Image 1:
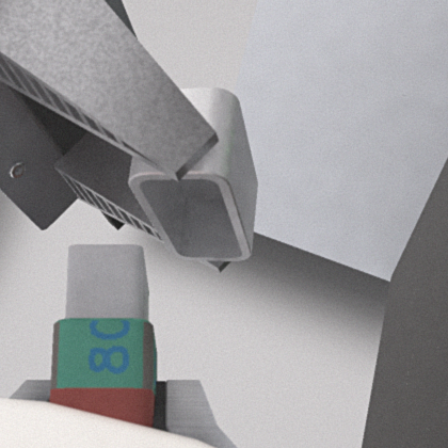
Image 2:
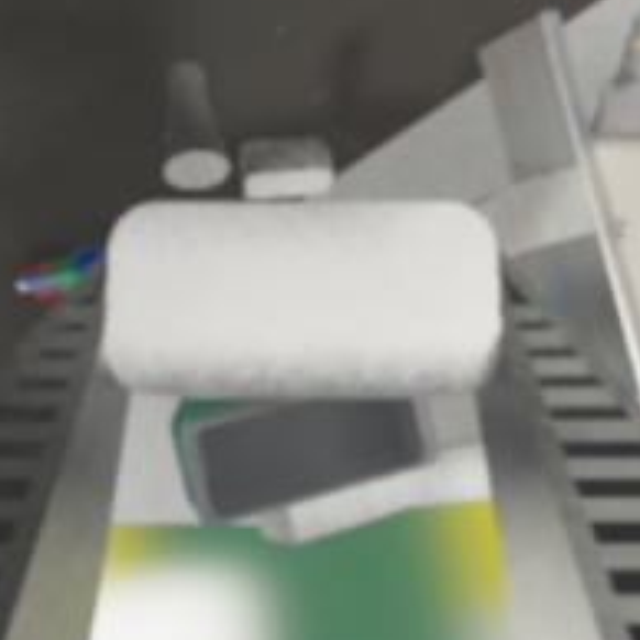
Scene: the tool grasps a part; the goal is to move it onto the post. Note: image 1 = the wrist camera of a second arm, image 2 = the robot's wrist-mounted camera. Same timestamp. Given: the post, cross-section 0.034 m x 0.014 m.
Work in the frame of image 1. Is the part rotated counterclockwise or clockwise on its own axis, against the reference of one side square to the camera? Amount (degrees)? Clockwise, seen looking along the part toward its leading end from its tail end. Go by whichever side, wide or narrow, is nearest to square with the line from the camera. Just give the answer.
Clockwise, 15.5 degrees
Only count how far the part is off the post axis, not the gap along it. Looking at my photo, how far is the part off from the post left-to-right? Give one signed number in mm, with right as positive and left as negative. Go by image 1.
+17.2 mm
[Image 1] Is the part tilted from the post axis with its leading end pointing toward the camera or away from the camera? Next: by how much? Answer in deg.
Toward, 3.9 degrees
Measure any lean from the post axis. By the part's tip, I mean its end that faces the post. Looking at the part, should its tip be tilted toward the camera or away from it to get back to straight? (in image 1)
away
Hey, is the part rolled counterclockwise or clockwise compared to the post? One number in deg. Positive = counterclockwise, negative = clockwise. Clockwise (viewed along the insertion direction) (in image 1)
-14.7
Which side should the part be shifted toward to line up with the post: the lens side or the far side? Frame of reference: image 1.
the far side
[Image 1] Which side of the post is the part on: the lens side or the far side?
the lens side
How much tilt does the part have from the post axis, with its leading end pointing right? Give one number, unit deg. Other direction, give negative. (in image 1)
-7.4
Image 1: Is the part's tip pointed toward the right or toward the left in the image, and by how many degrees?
Toward the left, 7.4°
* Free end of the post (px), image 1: (113, 272)
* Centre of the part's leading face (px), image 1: (195, 223)
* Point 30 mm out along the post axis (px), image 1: (116, 143)
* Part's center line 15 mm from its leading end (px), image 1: (203, 161)
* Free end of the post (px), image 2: (311, 446)
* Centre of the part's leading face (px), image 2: (302, 317)
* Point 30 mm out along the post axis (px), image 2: (345, 491)
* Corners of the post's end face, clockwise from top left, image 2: (175, 428), (418, 363), (443, 462), (200, 532)
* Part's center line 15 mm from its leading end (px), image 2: (302, 301)
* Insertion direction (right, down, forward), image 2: [-0.10, 0.07, 0.99]
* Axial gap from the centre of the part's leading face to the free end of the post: 10.1 mm
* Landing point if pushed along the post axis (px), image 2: (295, 317)
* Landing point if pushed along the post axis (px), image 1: (196, 269)
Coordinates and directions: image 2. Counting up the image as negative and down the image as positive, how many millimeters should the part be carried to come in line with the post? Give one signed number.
+17.3 mm
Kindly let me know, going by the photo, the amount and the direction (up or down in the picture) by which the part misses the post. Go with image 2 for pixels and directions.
Up, 17.3 mm
